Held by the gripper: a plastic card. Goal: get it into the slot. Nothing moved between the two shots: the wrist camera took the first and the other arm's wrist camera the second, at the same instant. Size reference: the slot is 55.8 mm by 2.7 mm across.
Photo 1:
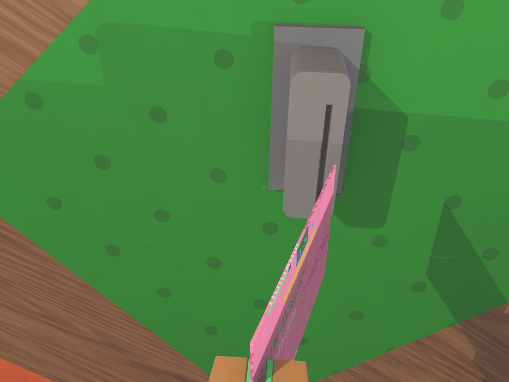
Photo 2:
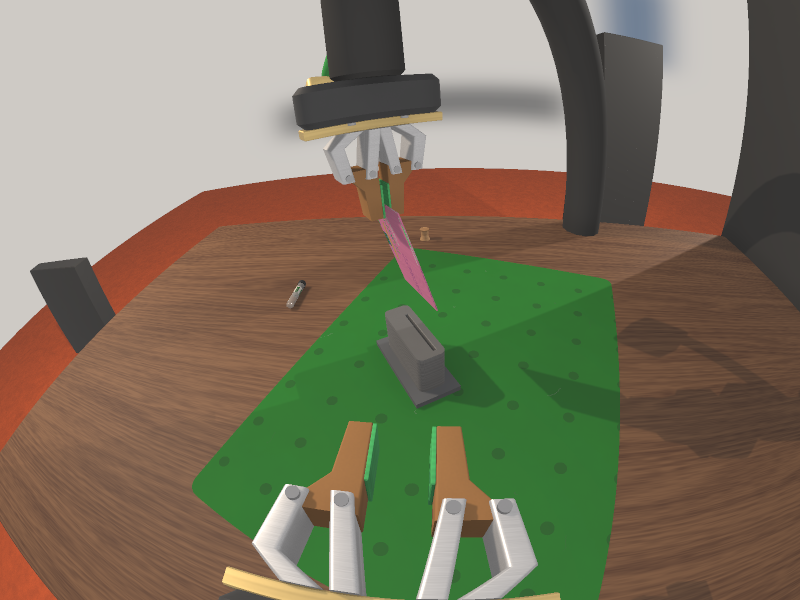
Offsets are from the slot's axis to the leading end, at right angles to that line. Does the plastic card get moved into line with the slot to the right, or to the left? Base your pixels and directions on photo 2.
left

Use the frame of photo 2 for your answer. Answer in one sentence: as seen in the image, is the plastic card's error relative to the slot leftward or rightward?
Its error is rightward.

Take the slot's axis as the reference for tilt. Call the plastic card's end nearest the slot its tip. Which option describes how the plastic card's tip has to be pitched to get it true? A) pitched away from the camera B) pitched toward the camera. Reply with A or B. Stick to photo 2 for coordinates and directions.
B

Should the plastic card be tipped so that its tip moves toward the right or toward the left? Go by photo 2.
Its tip should move toward the left.

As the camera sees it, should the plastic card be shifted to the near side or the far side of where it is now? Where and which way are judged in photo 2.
the far side
